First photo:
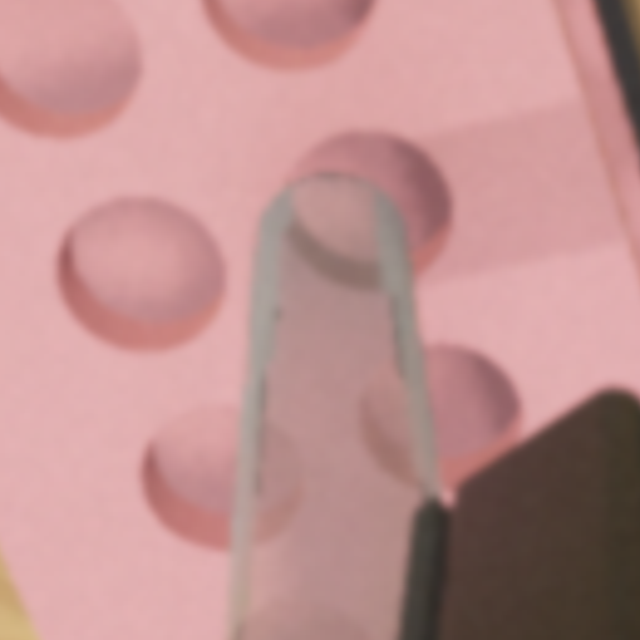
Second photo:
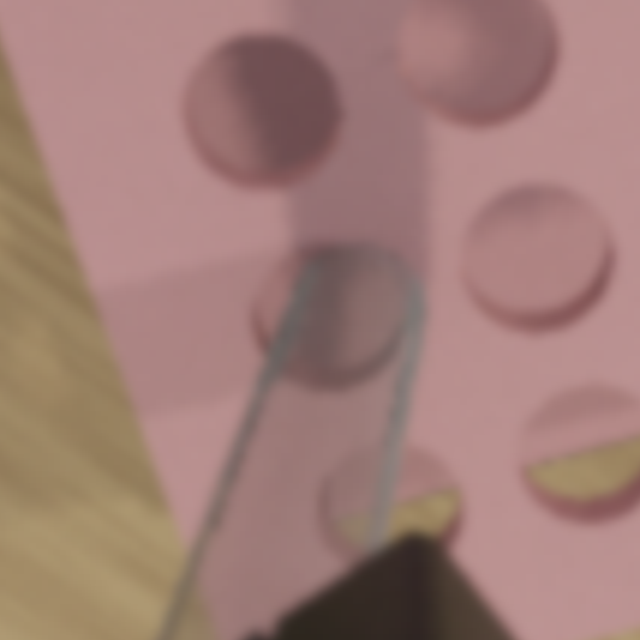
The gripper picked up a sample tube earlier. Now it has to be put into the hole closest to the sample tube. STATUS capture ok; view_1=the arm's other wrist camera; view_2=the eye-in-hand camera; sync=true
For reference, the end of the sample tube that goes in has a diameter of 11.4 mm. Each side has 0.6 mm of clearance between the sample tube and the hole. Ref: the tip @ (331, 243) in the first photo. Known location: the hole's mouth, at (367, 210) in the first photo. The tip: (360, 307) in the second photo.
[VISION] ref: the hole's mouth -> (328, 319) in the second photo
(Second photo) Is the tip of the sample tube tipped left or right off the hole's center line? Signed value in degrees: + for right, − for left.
5
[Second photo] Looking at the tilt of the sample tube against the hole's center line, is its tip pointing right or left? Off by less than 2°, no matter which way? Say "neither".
right
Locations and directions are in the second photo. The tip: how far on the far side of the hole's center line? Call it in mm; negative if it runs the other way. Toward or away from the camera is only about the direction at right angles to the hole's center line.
-1.8
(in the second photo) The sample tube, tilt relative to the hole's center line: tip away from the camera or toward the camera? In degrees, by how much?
toward, 3°
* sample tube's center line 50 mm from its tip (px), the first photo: (340, 540)
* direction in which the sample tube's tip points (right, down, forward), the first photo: [-0.12, -0.33, 0.94]
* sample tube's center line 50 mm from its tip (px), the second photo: (273, 605)
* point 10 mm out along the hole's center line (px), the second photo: (326, 360)
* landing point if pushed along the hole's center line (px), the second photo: (360, 299)
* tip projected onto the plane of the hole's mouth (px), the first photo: (333, 233)
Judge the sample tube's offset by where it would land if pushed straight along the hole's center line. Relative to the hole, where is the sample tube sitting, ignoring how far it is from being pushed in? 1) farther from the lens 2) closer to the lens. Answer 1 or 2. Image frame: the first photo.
1
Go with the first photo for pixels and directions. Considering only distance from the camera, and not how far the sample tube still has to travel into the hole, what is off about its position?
It is too far from the camera
